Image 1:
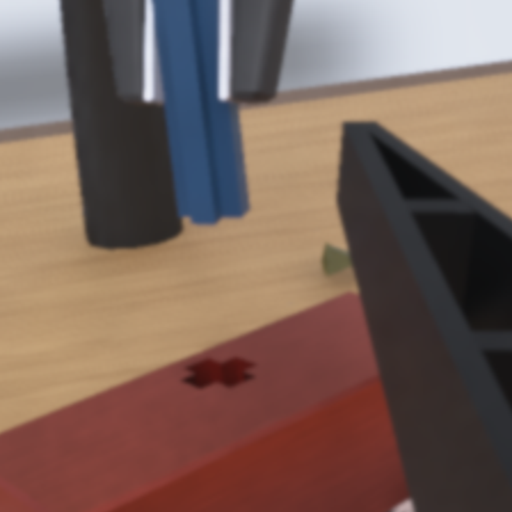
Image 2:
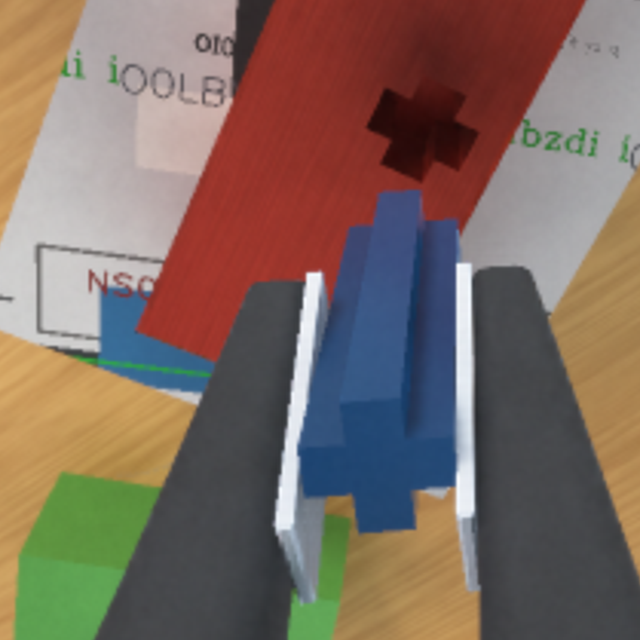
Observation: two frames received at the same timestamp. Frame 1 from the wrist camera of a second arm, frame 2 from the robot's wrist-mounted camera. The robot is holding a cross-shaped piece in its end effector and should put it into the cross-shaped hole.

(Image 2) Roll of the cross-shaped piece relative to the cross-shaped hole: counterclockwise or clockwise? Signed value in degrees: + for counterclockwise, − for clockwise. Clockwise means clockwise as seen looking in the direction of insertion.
31
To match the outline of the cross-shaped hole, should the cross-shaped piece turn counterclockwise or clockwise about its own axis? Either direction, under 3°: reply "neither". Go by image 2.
clockwise
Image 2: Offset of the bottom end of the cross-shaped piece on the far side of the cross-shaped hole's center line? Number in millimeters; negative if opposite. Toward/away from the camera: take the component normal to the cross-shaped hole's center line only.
3.3
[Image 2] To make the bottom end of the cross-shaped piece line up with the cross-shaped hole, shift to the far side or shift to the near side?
near side
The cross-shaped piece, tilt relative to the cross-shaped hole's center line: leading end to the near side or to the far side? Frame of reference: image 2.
far side
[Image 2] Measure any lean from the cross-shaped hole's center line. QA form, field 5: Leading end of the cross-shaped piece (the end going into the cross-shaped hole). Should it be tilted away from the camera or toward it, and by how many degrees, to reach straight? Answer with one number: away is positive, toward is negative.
-2°
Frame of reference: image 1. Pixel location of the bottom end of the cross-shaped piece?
(214, 213)
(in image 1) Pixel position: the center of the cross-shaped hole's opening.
(219, 372)
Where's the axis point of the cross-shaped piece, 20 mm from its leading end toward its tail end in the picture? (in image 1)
(203, 117)
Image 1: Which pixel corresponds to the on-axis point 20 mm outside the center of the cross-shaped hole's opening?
(209, 279)
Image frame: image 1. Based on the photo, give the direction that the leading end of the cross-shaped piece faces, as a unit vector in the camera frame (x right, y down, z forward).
[0.13, 0.97, 0.23]
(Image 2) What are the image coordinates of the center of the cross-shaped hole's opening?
(422, 130)
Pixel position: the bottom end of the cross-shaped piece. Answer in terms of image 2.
(405, 241)
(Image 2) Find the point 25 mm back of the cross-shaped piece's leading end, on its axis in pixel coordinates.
(395, 330)
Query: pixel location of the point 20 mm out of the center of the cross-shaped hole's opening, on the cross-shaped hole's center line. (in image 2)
(418, 179)
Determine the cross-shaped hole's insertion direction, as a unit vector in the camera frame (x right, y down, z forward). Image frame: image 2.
[-0.06, -0.46, 0.88]
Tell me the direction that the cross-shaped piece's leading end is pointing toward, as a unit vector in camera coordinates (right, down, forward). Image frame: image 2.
[-0.06, -0.43, 0.90]
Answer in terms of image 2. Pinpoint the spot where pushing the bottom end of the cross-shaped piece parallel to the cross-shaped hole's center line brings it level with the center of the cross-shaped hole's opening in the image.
(415, 150)
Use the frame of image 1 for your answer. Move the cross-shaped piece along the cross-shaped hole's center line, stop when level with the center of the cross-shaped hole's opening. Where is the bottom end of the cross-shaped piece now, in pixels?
(230, 366)
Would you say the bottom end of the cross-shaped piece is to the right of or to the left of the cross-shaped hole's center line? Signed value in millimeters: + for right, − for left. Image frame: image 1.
2.5
